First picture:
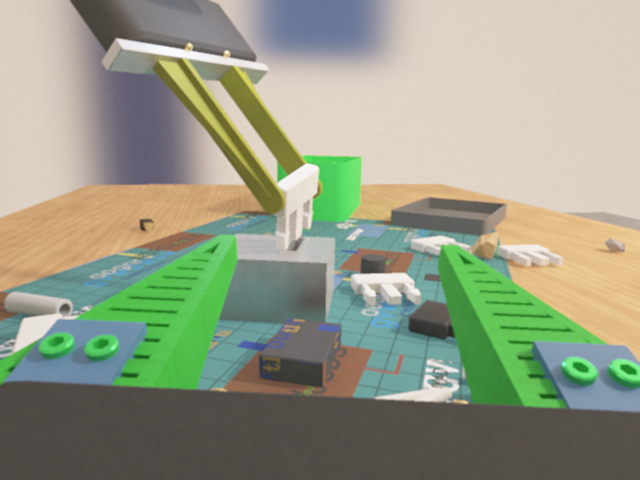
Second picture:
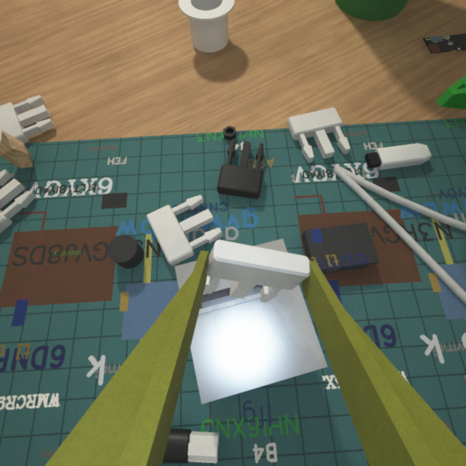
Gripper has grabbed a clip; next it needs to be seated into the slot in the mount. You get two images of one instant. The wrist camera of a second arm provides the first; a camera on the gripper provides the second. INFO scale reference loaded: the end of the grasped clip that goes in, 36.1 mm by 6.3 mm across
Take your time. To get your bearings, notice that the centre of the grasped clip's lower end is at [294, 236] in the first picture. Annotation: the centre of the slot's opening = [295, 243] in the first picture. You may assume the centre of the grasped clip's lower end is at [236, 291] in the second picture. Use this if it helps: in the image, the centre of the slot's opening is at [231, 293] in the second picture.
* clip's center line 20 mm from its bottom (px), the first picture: [295, 207]
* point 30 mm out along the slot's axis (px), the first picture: [295, 195]
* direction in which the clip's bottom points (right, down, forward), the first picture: [-0.07, 0.85, 0.52]
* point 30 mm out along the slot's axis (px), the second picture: [230, 281]
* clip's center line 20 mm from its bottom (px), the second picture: [248, 276]
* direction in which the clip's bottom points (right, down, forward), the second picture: [-0.26, 0.50, 0.83]
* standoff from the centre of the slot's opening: 4.9 mm
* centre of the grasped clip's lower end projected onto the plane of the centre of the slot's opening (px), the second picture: [236, 293]
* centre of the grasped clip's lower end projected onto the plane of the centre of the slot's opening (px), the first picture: [293, 244]
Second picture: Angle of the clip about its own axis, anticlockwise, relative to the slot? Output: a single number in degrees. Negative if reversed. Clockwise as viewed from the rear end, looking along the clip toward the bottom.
-19.7
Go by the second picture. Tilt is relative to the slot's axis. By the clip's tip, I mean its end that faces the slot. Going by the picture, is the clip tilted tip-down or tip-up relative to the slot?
tip-down
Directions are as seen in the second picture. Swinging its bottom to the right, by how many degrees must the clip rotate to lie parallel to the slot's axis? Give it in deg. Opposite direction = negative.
16.0
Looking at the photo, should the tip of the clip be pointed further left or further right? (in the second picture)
It should be pointed further right.
